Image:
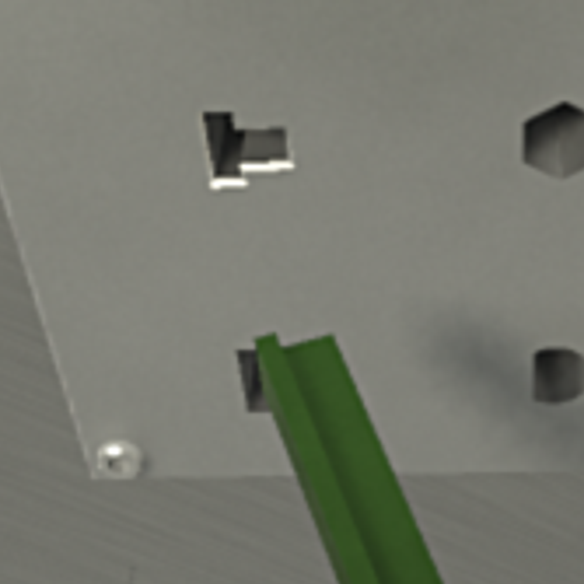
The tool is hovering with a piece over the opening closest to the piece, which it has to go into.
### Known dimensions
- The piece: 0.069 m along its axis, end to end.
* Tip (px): (296, 355)
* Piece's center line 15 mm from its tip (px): (342, 464)
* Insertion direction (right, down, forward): [0.01, -0.78, 0.63]
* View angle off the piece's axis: 46.6 deg
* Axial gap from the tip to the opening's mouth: 32 mm
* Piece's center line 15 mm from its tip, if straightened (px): (284, 465)
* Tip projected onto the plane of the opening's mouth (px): (317, 163)
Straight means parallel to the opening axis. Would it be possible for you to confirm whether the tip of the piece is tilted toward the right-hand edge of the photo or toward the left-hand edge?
It is tilted toward the left-hand edge.
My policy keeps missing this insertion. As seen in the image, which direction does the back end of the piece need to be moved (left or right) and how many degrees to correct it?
Left, 20.7 degrees
